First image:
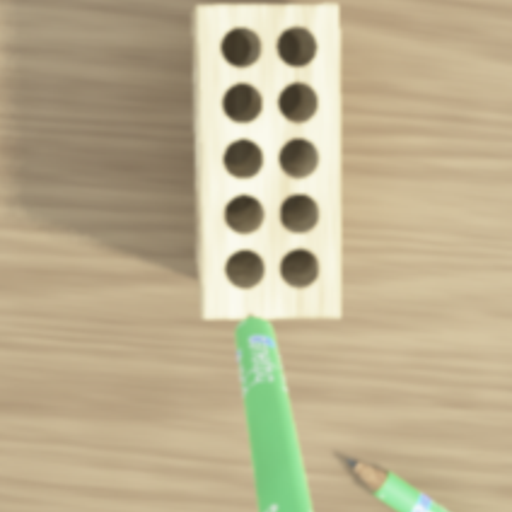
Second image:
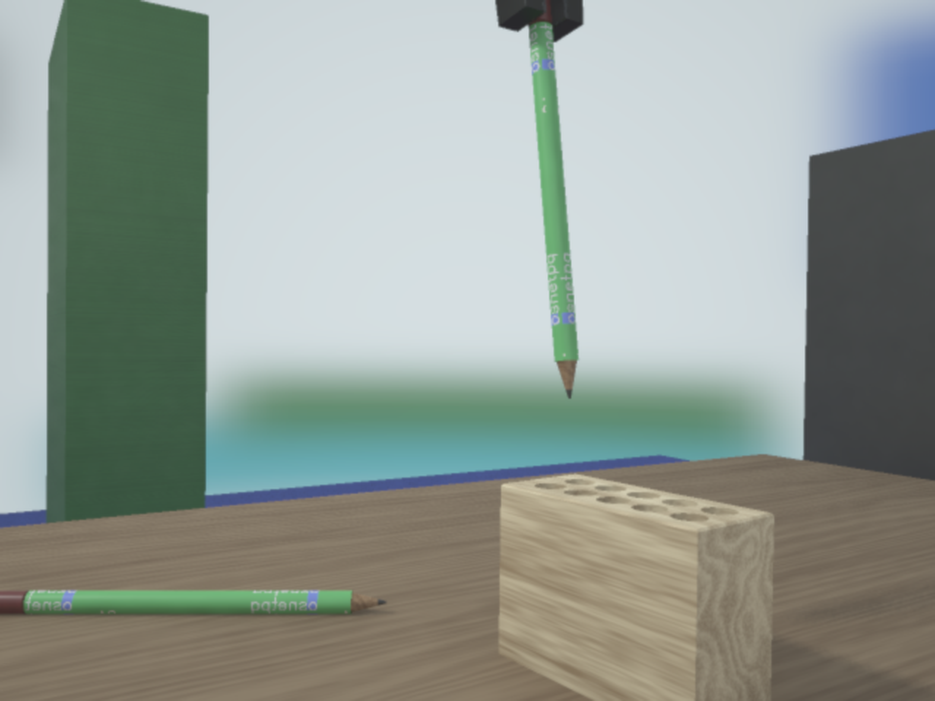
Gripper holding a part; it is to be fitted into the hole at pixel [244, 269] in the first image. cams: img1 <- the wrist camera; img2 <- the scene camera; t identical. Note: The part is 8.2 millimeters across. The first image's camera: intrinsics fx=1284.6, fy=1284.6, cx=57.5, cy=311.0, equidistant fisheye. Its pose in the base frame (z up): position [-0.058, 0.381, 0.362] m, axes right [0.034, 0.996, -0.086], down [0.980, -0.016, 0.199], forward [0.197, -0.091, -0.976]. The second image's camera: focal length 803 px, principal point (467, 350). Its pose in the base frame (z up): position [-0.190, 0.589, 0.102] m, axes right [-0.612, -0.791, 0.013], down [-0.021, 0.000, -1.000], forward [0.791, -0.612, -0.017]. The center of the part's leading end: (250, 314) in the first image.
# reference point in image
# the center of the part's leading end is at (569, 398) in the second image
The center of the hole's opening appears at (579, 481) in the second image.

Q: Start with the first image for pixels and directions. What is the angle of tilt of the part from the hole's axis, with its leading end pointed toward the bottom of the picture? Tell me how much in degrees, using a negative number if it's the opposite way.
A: -8
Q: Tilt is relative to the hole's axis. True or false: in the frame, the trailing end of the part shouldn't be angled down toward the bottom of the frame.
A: True
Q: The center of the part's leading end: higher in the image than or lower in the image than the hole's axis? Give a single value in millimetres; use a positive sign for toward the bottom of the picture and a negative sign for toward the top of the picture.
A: 6
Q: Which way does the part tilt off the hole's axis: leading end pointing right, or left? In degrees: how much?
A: 0°
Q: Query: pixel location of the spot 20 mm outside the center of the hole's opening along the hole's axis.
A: (249, 284)
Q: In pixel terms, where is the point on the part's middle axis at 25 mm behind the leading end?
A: (257, 355)
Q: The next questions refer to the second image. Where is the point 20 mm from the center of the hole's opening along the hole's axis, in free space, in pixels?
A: (580, 421)
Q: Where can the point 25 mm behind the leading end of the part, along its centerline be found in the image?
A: (563, 324)
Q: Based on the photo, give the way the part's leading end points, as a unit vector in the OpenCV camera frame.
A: [0.07, 0.99, -0.09]
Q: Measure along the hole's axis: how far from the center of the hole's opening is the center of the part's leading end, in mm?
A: 27 mm
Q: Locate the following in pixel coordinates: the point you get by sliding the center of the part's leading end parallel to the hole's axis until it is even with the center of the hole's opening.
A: (568, 479)
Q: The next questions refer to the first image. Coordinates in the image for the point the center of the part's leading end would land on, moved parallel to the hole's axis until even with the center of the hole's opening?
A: (243, 292)
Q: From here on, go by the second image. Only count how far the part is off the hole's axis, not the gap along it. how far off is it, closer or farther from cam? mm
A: farther, 4 mm
